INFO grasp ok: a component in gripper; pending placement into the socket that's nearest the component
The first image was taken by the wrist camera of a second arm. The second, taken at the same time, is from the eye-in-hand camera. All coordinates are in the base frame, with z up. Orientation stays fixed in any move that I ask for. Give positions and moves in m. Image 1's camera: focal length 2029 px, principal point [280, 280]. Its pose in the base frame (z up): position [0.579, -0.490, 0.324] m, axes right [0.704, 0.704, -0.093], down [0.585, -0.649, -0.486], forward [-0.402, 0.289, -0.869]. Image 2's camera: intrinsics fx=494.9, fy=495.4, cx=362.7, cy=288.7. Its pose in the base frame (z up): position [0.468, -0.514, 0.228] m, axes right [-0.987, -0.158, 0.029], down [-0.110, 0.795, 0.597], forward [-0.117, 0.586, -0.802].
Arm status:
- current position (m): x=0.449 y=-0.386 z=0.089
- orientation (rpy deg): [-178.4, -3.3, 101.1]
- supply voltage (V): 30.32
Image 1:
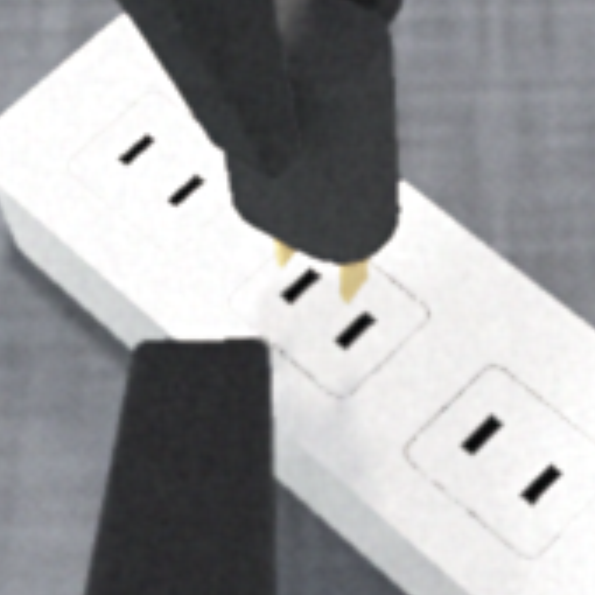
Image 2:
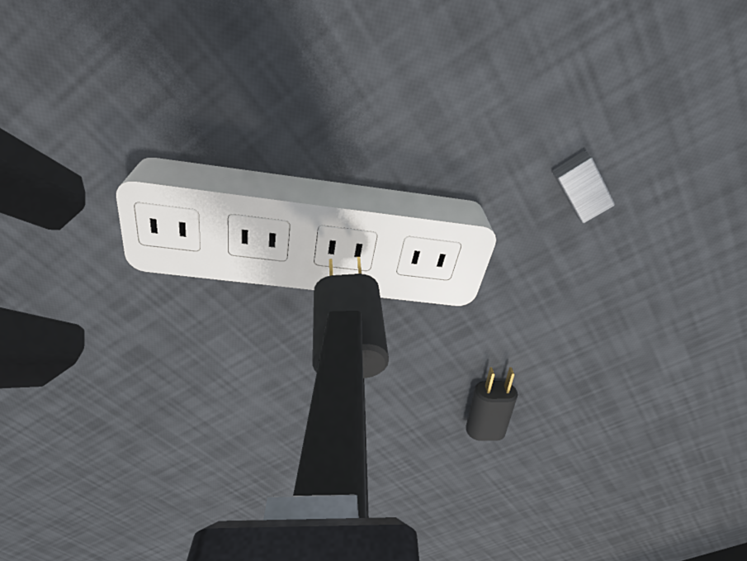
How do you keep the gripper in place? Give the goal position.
x=0.449 y=-0.386 z=0.089
